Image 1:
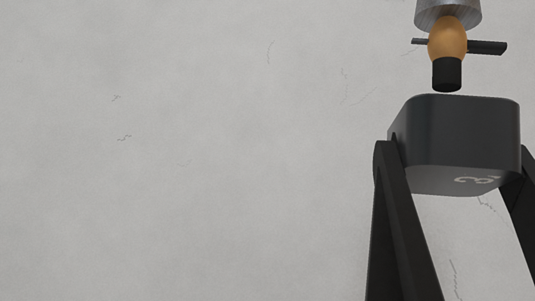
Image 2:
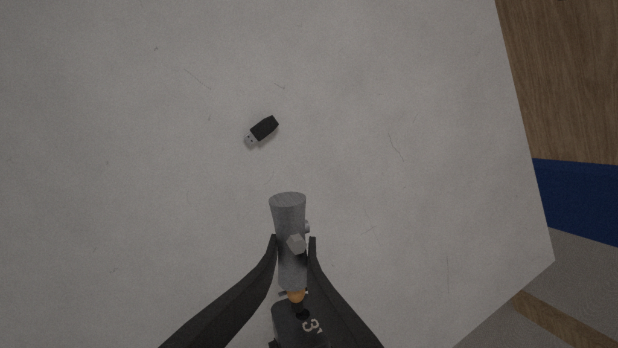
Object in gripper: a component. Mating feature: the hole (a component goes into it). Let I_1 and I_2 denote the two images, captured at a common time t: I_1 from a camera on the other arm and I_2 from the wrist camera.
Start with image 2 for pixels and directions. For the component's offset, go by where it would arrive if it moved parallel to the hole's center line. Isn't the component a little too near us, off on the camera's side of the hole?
Yes
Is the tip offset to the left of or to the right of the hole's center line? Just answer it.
Left
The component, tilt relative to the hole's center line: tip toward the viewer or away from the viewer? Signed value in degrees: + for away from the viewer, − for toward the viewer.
0
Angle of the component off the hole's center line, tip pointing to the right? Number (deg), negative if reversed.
0
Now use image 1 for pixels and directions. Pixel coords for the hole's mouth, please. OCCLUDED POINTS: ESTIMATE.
(456, 122)
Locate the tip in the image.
(446, 88)
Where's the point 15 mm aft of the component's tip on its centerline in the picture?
(447, 32)
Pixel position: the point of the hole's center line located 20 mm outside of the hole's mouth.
(456, 47)
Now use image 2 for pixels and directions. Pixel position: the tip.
(297, 307)
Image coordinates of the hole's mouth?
(302, 314)
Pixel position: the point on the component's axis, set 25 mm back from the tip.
(293, 267)
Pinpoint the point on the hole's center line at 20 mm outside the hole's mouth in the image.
(299, 284)
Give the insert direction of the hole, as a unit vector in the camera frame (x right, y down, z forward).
[0.07, 0.95, 0.31]
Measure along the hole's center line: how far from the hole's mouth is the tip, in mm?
8 mm
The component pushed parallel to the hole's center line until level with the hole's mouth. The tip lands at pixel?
(298, 319)
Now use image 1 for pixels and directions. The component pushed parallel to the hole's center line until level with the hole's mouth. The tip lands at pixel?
(446, 118)
